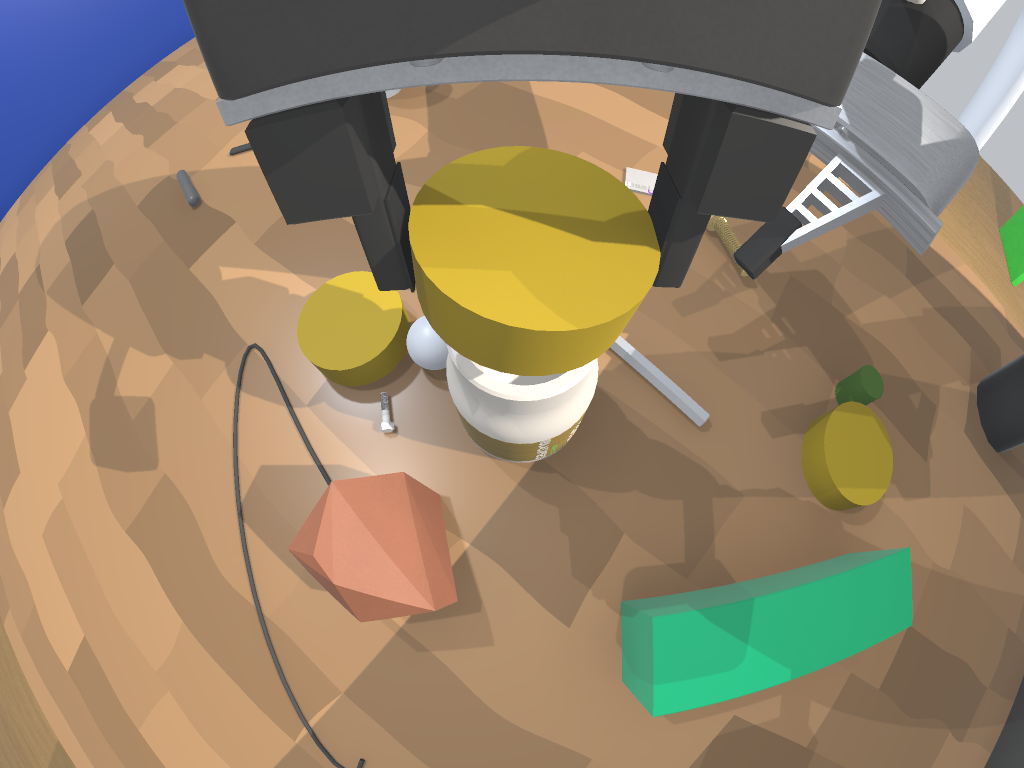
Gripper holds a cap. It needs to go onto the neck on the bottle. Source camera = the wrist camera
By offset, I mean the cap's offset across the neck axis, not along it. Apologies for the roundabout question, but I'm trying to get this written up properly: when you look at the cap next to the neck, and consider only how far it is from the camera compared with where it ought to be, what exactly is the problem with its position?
It's too close to the camera
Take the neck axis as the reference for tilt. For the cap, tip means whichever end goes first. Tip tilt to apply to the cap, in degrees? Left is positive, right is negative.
-6.3°
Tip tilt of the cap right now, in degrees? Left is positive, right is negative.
+6.3°
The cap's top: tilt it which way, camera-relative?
Toward the camera.
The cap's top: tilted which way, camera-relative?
Away from the camera.
